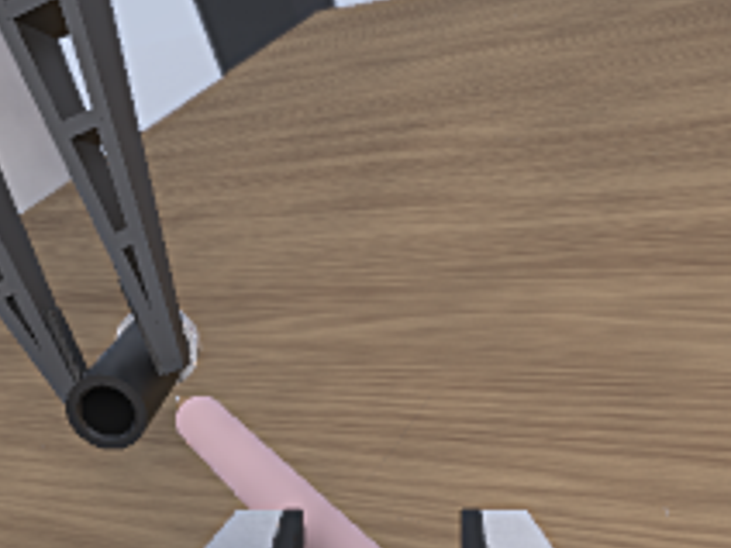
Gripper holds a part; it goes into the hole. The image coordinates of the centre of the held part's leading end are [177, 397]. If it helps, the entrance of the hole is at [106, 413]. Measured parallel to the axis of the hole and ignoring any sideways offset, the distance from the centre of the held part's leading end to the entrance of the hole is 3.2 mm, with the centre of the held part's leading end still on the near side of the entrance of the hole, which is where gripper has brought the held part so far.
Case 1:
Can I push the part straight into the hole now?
No. Tilt the part's back end 30° to the left, pivoting on its leading end. Shift the part 14.2 mm to the left and 4.2 mm toward the bottom of the picture. Then push it straight in.
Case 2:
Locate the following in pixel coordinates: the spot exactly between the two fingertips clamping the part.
[382, 539]
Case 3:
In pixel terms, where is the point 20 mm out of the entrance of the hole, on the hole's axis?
[71, 459]
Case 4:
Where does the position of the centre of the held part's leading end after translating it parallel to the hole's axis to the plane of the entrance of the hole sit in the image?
[181, 391]
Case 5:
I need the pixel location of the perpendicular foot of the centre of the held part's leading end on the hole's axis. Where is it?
[101, 419]
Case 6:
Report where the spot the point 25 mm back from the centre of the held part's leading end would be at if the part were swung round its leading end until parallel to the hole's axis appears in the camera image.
[141, 456]
